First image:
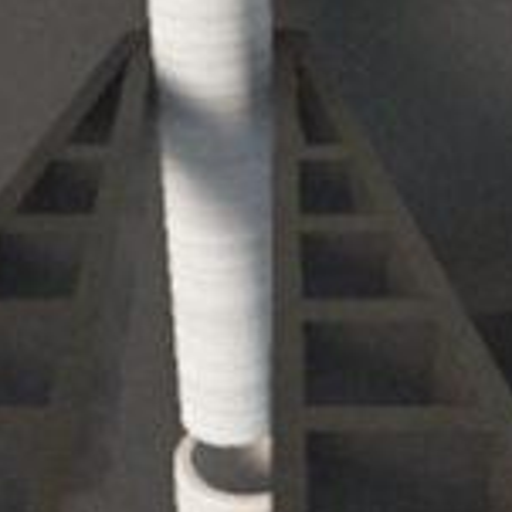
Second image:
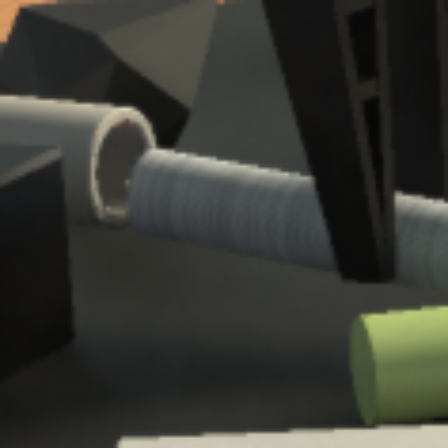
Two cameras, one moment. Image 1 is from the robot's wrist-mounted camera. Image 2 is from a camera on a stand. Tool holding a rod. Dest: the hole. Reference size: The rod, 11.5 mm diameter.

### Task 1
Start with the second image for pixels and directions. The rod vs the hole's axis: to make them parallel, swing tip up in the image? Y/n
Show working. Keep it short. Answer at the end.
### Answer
Tip at [147, 191]
30 mm back along its center line: [332, 226]
If it were straight, that would be at [329, 212]
The difference has a component of 14.3 px down in the image
At about 7.8 px/mm, that's 14.3 / 7.8 = 1.8 mm
Its rear end leans asin(1.8 / 30) = 3° that way, so its tip points up in the image
Answer: No
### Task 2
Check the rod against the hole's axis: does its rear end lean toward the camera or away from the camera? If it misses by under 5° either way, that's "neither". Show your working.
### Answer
If it were straight, the rod would be seen about 53° from end-on
It's seen about 56° from end-on
Its rear end leans 56 - 53 = 3° away from the camera, so its tip points toward the camera
Answer: neither
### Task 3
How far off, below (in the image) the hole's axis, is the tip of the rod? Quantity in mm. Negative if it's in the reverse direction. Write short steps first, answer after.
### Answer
Tip at [147, 191], hole at [124, 168]
Gap along the axis ≈ 2.7 mm
Pushed straight in, it lands at [132, 189]
Its miss has a component of 20.5 px down in the image
Scale that way ≈ 7.59 px/mm
Offset = 20.5 / 7.59 = 2.7 mm
Answer: 2.7
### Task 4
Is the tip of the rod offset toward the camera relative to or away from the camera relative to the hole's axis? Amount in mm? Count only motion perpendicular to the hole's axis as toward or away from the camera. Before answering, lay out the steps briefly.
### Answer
The second image: tip at [147, 191], hole at [124, 168]
The first image: tip at [235, 416], hole at [248, 455]
Let g be the gap along the axis, d the offset away from the second image's camera, and s the offset downward in the second image
s ≈ 2.7 mm
In the second image it looks 3.5 mm out along the axis: 0.8 g + 0.6 d = 3.5
In the first image it looks -1.2 mm across the axis (right is positive): -0.95 d + 0.32 s = -1.2
Solving: g = 2.7 mm, d = 2.2 mm
Answer: 2.2 mm away
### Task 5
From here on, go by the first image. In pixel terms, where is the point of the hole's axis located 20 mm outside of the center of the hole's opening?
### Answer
[242, 303]
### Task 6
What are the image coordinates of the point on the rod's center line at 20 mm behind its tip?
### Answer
[226, 257]
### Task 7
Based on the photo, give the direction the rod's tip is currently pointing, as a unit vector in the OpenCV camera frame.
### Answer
[0.04, 0.92, 0.38]
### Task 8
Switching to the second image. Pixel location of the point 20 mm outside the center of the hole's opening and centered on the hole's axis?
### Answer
[244, 181]
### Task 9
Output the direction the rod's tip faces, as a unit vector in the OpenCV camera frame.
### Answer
[-0.83, -0.26, 0.49]
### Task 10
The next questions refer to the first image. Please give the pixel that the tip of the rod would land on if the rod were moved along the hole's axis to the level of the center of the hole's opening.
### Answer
[236, 435]
